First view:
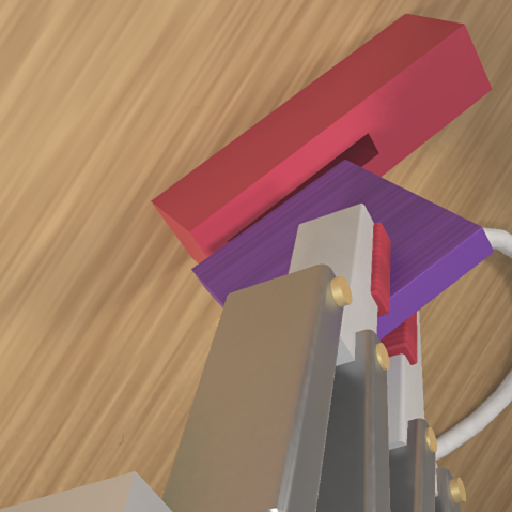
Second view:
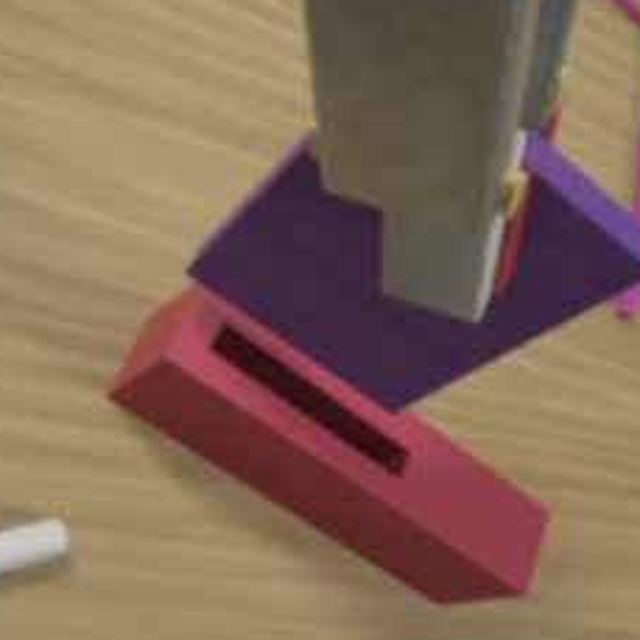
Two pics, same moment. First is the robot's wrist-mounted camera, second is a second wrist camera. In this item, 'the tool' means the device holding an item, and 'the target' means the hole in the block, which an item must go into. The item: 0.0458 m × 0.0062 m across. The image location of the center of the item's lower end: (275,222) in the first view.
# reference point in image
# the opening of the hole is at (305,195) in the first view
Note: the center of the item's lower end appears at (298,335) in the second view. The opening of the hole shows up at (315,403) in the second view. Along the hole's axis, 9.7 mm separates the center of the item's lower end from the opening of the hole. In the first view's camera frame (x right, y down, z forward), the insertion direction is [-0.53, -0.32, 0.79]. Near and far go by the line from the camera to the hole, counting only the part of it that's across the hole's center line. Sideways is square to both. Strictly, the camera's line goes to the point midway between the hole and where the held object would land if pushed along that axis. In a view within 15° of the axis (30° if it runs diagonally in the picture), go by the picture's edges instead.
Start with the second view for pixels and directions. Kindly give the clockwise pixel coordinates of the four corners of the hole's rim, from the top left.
(223,320), (410,451), (399,480), (208,349)
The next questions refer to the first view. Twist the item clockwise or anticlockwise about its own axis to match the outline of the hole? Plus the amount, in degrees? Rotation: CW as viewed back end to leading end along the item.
anticlockwise, 0.8°
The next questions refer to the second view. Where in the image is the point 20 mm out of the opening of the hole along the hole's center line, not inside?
(375,376)
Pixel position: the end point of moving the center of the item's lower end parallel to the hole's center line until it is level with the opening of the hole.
(271,349)
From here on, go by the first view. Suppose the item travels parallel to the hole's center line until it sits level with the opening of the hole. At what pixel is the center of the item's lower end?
(259,212)
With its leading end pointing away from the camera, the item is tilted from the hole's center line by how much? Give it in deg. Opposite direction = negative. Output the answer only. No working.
4.3
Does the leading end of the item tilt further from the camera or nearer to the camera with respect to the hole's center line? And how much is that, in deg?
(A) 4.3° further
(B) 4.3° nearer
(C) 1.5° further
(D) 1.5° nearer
A
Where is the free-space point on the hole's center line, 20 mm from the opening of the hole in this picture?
(342,216)
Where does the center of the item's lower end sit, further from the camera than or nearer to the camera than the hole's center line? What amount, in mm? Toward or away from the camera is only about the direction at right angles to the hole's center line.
nearer, 9 mm
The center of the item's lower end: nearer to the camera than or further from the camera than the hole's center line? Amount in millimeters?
nearer, 9 mm
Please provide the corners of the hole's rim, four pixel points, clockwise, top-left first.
(227,241), (368,132), (379,153), (241,261)
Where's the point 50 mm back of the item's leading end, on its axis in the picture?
(363,287)
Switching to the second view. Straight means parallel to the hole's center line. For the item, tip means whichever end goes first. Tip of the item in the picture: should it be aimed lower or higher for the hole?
higher
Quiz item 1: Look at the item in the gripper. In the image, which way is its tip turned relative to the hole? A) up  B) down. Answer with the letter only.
B
